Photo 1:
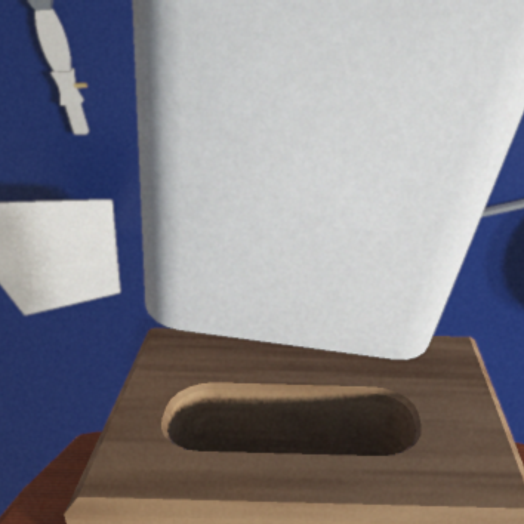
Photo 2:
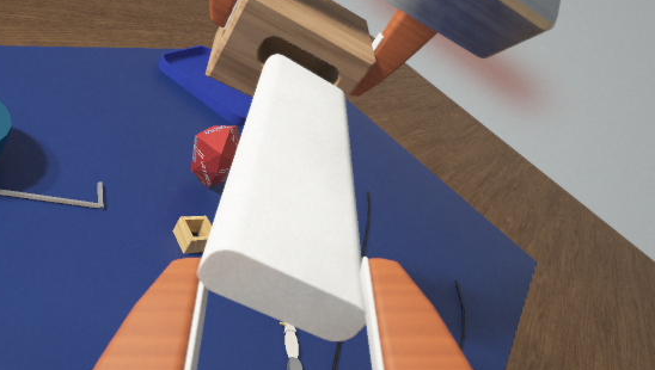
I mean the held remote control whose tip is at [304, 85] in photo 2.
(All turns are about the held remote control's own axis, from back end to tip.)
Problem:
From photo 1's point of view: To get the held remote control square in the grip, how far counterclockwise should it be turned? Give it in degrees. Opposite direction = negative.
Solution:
29
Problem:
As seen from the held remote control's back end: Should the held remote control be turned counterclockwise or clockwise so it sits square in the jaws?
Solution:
Counterclockwise
